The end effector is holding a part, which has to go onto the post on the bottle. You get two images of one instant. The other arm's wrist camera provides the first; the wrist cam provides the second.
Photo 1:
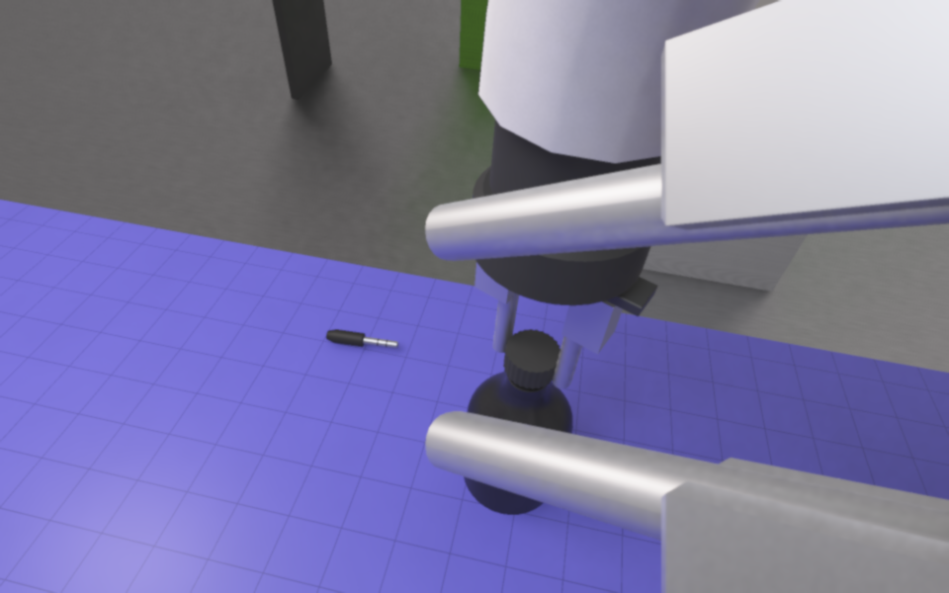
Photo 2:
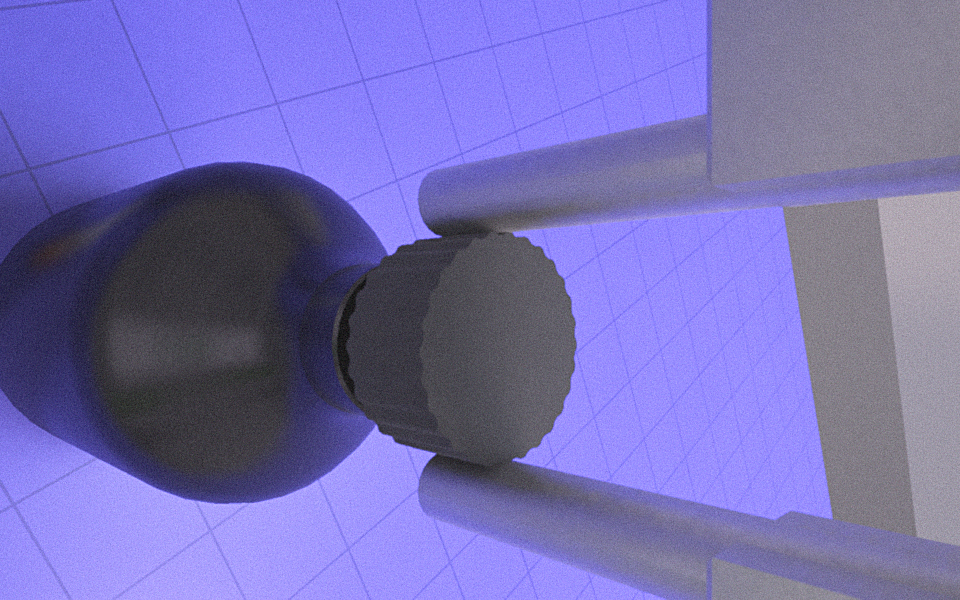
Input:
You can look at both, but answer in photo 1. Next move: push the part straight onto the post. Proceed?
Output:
Yes. It's lined up and straight, so guide it straight on.
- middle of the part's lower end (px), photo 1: [530, 366]
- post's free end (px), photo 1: [528, 374]
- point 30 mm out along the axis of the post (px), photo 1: [535, 340]
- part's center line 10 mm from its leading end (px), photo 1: [532, 355]
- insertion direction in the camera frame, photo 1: [-0.05, 0.70, 0.72]
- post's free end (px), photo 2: [401, 341]
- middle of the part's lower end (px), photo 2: [434, 343]
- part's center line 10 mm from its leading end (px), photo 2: [483, 346]
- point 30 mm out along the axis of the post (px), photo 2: [557, 351]
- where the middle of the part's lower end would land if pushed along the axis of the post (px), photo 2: [401, 340]
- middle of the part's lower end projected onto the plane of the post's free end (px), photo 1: [528, 374]
